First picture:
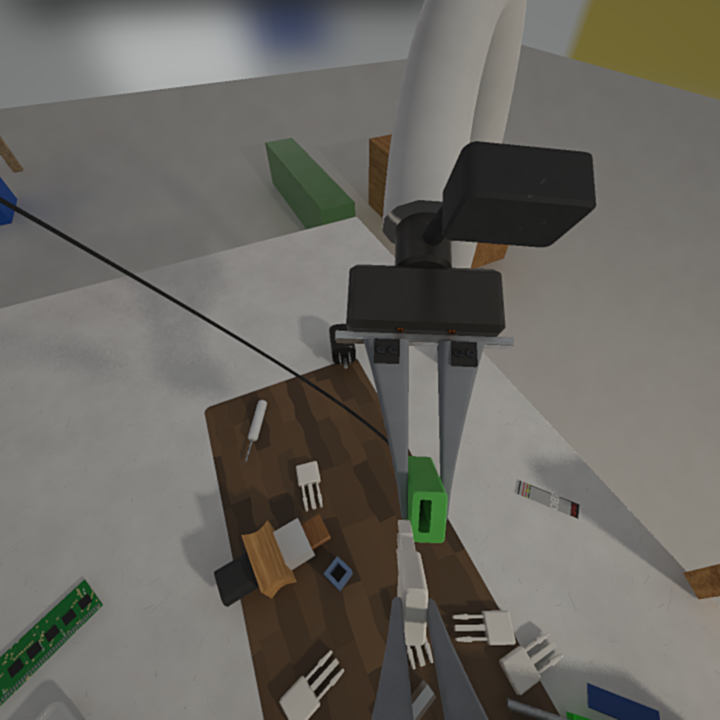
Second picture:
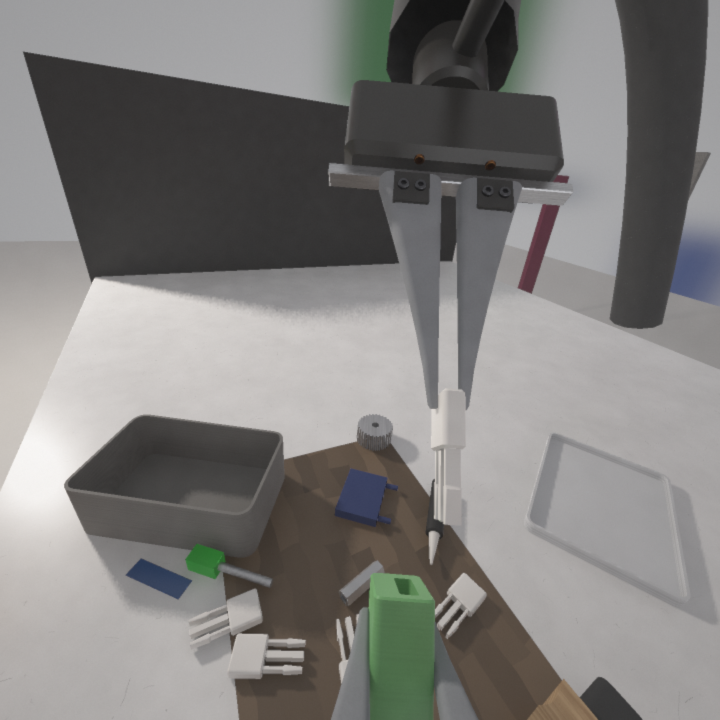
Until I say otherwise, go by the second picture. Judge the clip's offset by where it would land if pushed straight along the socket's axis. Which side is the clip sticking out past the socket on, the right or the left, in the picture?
right
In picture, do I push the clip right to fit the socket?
No
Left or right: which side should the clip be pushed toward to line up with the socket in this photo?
left
